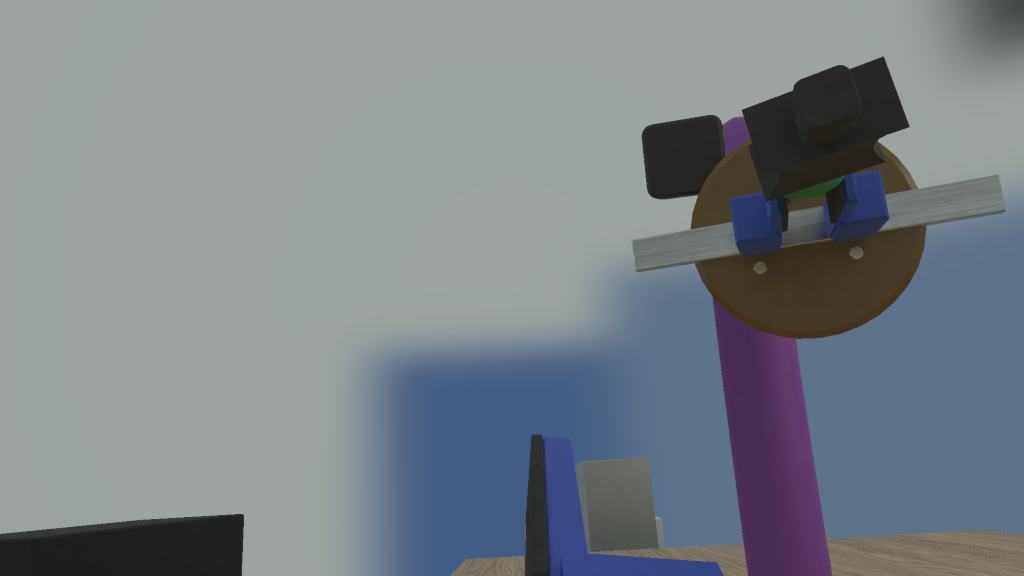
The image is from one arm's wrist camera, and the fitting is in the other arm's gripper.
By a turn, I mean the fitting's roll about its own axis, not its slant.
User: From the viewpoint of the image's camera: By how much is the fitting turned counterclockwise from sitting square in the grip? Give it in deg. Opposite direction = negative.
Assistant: 8

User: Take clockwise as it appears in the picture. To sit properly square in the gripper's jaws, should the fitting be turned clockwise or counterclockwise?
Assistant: Clockwise

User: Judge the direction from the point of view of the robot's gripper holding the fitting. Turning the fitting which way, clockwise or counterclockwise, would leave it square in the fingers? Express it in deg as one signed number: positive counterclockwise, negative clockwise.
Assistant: 8
